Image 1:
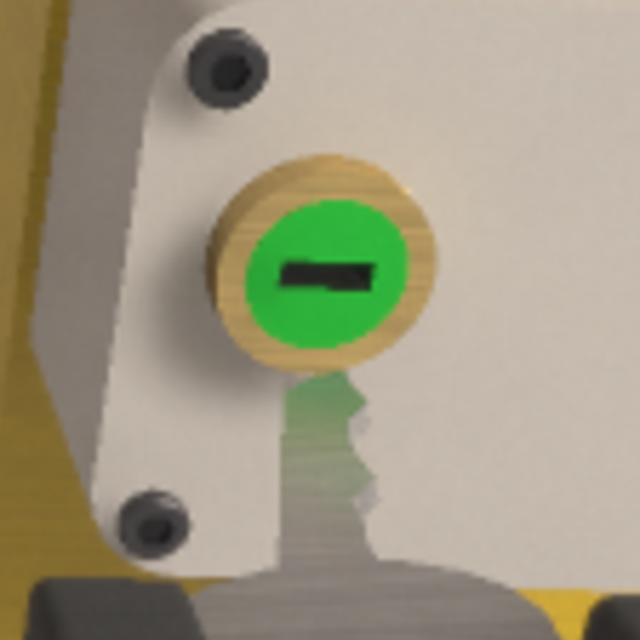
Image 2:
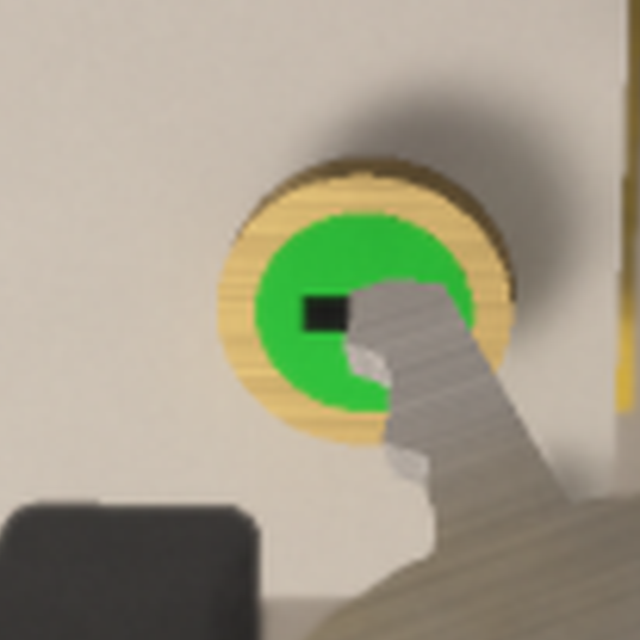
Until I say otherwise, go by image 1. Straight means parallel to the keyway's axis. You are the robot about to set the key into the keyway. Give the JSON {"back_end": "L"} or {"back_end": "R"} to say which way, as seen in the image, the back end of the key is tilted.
{"back_end": "L"}

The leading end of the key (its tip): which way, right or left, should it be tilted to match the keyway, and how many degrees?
Left, 15°

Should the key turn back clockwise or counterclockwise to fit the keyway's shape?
clockwise

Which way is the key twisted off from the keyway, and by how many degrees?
Counterclockwise, 15°

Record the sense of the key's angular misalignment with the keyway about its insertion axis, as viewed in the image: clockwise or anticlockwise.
anticlockwise

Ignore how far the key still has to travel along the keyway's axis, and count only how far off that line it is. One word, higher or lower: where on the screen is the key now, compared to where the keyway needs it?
lower

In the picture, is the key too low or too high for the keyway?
It's too low in the picture.

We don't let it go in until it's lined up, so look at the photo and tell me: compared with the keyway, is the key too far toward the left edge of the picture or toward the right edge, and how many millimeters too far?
Toward the left edge, 1.7 mm
